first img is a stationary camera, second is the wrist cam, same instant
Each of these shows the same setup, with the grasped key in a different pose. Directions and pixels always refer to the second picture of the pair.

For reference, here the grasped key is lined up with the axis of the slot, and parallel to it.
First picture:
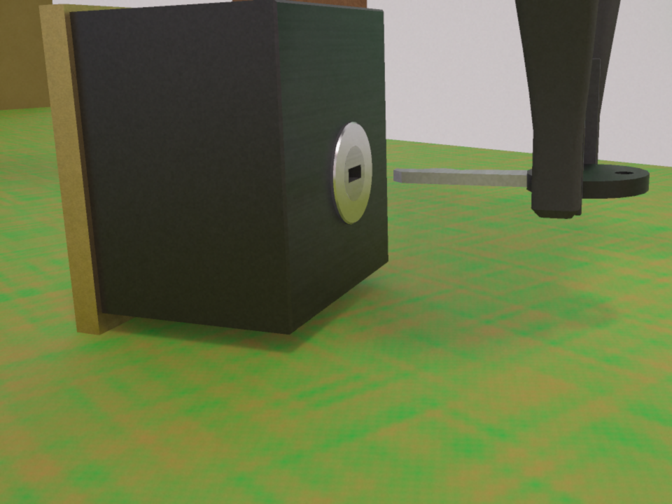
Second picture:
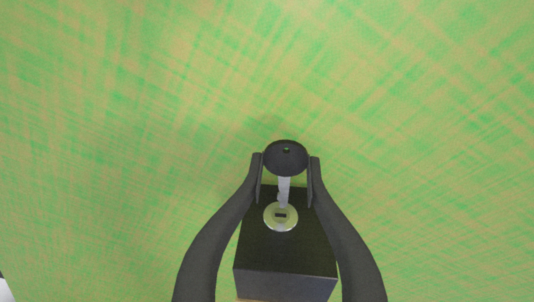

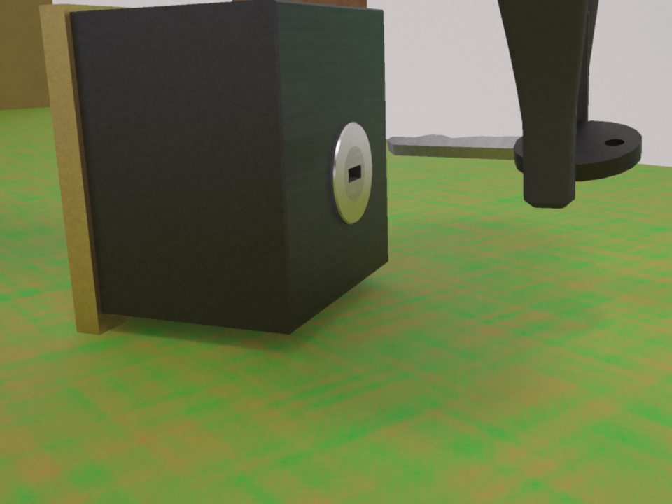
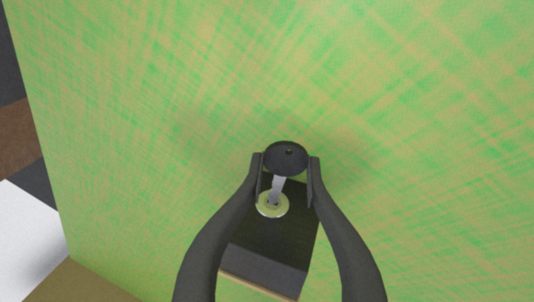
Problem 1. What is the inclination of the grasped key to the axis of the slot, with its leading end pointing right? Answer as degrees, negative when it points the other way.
-8.1

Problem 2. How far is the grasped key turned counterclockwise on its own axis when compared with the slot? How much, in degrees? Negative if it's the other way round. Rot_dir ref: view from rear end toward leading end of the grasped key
14.7

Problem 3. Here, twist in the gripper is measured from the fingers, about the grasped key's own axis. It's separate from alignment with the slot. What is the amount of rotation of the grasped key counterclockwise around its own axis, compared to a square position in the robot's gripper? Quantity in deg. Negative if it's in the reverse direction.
-0.2

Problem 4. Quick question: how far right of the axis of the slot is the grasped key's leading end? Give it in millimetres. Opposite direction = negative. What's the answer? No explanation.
-1.6

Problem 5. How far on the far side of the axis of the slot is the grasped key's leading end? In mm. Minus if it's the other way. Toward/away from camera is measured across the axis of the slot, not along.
-7.4

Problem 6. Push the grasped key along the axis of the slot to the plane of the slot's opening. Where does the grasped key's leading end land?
[269, 210]

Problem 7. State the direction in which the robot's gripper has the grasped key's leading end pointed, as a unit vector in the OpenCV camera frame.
[-0.18, 0.70, 0.69]
